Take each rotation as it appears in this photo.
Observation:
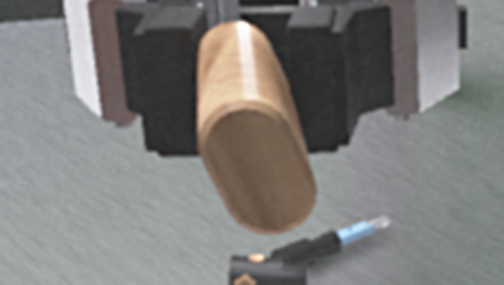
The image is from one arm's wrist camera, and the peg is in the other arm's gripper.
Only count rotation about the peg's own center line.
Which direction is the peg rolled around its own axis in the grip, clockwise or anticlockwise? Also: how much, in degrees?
20° anticlockwise
